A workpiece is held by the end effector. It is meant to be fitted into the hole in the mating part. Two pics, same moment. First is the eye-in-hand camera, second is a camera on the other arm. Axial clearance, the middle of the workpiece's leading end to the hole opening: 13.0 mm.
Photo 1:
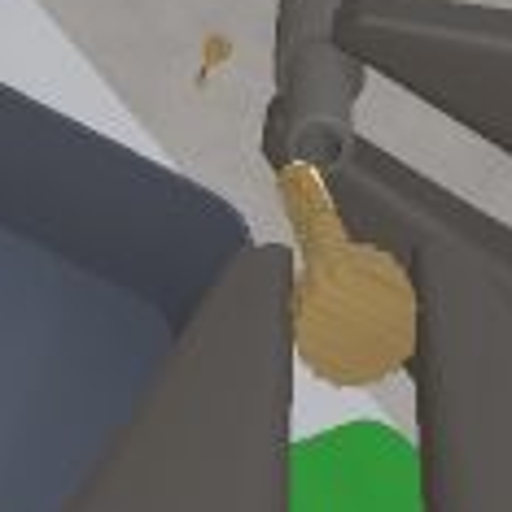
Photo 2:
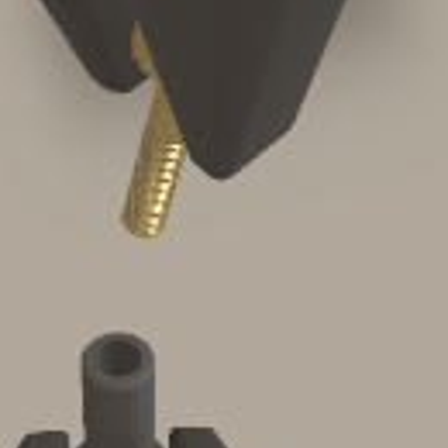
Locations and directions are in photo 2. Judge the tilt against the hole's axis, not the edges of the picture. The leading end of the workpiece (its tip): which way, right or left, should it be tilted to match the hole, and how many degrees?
Right, 11°

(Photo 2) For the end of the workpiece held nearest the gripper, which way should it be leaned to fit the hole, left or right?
left

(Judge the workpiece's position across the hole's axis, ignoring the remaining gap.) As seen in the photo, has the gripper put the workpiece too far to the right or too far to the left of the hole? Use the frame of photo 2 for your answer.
It has put it too far to the right.

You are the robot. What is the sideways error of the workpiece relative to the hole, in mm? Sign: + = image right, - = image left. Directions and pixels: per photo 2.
+2 mm

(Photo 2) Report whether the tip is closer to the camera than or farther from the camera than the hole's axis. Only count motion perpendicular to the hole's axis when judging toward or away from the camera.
farther

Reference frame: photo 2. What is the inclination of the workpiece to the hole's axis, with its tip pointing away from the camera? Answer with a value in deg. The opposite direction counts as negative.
7

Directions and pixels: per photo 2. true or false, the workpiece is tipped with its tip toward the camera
false
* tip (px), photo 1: (298, 182)
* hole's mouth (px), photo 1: (318, 148)
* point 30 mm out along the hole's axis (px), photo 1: (316, 345)
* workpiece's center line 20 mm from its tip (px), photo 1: (346, 299)
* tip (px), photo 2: (142, 221)
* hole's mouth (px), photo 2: (117, 357)
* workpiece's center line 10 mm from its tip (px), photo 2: (164, 143)
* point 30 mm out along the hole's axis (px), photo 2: (112, 94)
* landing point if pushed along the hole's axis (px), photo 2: (143, 325)
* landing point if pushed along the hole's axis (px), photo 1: (300, 109)

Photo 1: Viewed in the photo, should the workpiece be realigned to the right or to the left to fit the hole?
Right
